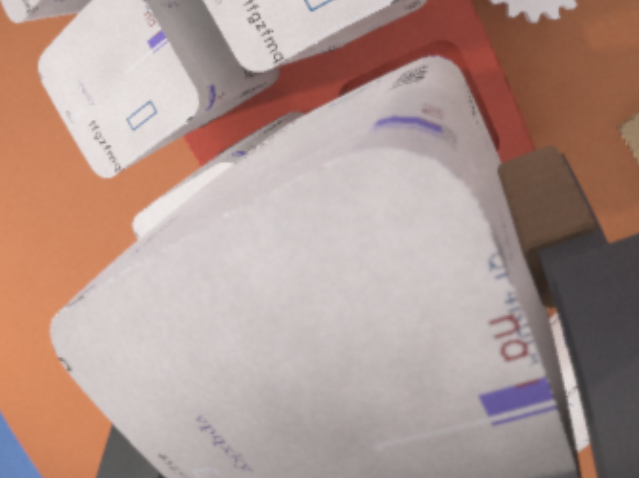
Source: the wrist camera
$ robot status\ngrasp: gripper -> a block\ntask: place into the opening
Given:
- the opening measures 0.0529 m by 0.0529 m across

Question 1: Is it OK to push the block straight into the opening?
Yes. It's lined up and straight, so push it straight in.
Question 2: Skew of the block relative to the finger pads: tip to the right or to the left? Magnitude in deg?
0°
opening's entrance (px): (419, 119)
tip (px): (398, 181)
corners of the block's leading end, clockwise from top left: (265, 136), (449, 46), (528, 232), (357, 293)
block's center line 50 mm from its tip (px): (363, 284)
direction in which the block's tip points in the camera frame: [0.16, -0.52, 0.84]
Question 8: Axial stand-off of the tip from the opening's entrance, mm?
Unclear when looking along the axis: about 71 to 92 mm. A side view would settle it.
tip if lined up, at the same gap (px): (398, 182)
